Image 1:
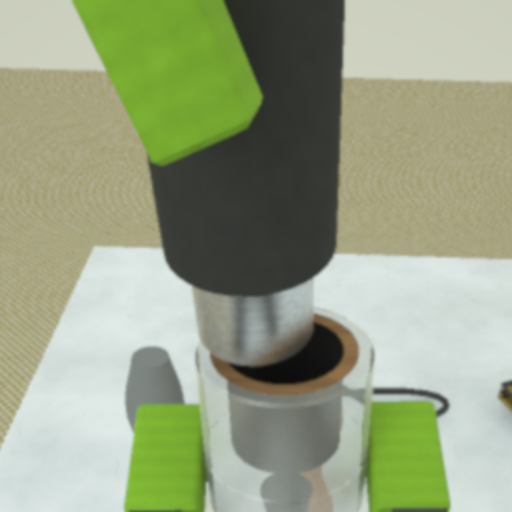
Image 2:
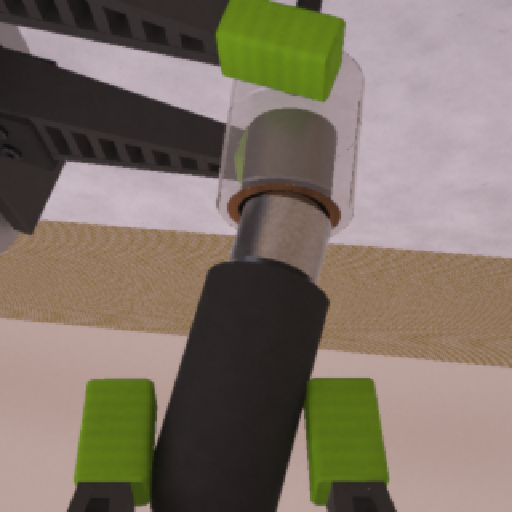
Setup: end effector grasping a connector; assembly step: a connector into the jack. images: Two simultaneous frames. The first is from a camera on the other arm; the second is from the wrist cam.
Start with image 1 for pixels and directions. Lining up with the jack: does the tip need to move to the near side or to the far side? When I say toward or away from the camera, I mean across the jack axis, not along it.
Near side
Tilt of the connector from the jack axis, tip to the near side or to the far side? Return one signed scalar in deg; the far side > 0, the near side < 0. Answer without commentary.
8
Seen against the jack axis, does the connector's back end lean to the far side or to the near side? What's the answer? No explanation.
Near side
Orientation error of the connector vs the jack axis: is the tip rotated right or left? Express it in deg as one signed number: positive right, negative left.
1
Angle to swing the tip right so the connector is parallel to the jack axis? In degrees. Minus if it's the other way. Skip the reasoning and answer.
-1
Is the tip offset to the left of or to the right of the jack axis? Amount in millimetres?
Left, 3.4 mm
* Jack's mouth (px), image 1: [284, 349]
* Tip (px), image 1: [256, 338]
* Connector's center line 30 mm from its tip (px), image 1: [240, 96]
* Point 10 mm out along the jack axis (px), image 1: [283, 276]
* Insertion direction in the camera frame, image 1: [0.02, 0.78, 0.63]
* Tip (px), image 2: [290, 208]
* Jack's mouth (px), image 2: [283, 213]
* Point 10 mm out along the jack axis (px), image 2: [276, 271]
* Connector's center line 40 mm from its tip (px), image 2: [221, 456]
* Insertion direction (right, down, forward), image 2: [0.13, -0.97, 0.22]
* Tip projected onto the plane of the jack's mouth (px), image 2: [291, 203]
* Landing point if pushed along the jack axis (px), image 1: [256, 344]
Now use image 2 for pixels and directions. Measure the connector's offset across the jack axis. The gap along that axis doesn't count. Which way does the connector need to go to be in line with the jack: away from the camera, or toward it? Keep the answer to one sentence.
It needs to go away from the camera.
